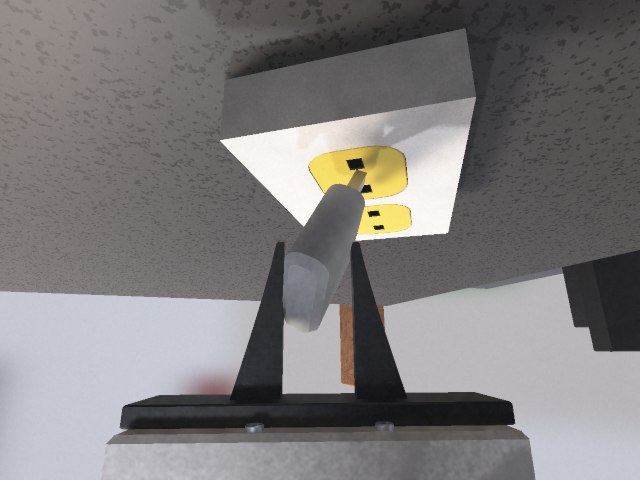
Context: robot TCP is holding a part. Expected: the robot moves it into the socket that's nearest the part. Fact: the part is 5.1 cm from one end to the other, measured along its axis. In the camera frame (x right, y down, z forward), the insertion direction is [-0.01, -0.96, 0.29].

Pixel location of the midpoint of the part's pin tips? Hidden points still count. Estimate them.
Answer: [355, 199]
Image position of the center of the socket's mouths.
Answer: [360, 177]
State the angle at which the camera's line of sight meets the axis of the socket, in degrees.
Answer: 64°
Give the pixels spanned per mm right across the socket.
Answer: 2.6
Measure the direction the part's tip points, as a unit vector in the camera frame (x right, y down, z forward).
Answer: [0.39, -0.67, 0.63]
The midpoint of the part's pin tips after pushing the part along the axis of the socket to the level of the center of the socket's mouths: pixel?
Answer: [354, 179]
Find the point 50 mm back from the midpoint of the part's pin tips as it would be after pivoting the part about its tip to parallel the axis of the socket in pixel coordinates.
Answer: [360, 332]
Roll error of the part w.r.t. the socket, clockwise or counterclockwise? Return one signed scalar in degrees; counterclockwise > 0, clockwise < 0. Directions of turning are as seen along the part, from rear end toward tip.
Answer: -16
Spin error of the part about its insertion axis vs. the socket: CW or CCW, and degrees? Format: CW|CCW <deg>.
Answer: CW 16
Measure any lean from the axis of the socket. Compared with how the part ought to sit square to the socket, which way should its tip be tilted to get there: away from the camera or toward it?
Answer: Toward it
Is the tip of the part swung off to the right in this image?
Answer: Yes.
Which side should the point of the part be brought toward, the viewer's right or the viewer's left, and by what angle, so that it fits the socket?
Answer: The viewer's left, 20°
